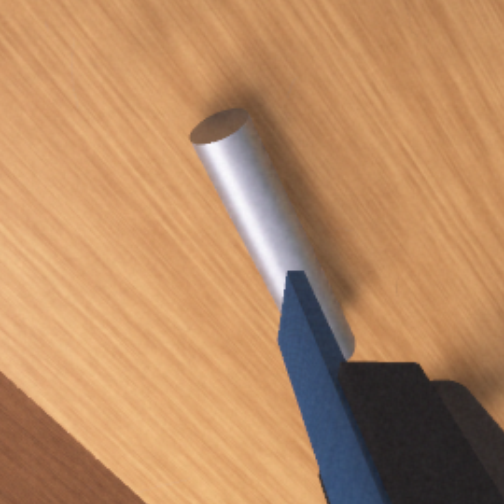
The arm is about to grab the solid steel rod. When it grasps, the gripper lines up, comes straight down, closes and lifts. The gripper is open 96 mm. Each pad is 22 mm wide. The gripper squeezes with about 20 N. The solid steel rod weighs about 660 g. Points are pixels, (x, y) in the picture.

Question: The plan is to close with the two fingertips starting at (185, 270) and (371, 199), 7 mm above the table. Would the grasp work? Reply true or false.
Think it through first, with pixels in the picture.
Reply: Way in: clear.
The fingers overlap it by 21 mm from their tips.
Width at the pads: 28 mm
Once gripped, the pads press on it head-on.
Weight: about 660 g
Center of mass: (277, 243), 0 mm horizontally from the middle of where it's gripped
The pads can hold that.
Answer: true
